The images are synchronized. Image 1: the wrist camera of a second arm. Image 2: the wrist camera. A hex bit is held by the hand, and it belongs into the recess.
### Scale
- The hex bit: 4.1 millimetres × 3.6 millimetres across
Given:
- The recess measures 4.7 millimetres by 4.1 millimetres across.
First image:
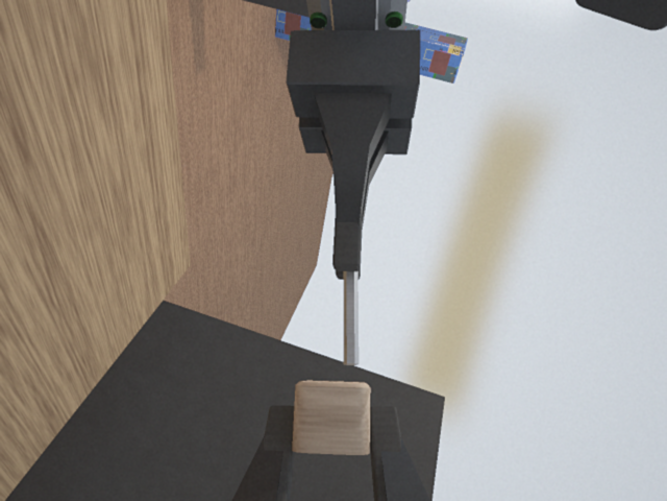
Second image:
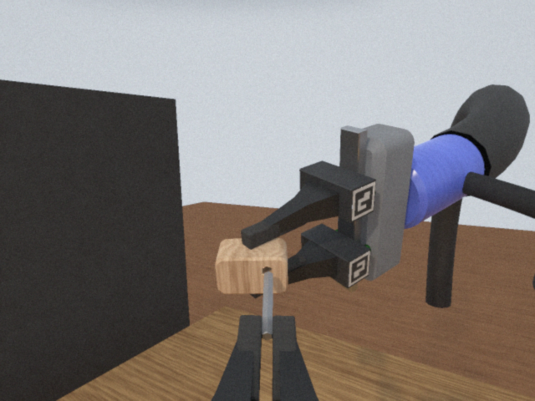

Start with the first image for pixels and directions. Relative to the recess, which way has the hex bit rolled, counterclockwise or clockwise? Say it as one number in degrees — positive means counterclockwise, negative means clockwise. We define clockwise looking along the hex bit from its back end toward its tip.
-2

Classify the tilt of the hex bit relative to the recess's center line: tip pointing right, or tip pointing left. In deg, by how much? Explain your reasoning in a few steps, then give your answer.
Tip at (351, 364)
20 mm back along its center line: (350, 289)
If it were straight, that would be at (352, 289)
The difference has a component of 2.0 px left
At about 3.66 px/mm, that's 2.0 / 3.66 = 0.5 mm
Its back end leans asin(0.5 / 20) = 1° that way, so its tip points right
Answer: right, 1°

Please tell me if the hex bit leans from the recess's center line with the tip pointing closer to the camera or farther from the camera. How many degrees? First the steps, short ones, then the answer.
If it were straight, the hex bit would be seen about 91° from end-on
It's seen about 91° from end-on
Its back end leans 91 - 91 = 0°
Answer: 0°

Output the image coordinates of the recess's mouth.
(344, 382)

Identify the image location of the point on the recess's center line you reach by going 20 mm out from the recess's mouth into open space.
(346, 306)

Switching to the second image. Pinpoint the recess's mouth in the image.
(267, 271)

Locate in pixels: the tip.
(268, 275)

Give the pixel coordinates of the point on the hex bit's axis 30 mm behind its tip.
(267, 332)

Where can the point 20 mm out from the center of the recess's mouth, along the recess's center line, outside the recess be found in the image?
(266, 304)

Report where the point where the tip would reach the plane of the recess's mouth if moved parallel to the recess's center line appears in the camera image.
(268, 268)

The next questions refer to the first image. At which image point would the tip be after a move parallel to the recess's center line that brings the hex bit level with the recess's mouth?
(350, 382)

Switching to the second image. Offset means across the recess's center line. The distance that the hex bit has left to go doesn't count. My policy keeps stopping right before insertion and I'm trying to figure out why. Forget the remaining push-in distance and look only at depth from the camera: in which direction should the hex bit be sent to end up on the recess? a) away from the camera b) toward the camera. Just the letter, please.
a

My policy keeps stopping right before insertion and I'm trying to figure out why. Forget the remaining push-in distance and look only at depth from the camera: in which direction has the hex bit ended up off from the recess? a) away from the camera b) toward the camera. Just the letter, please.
b
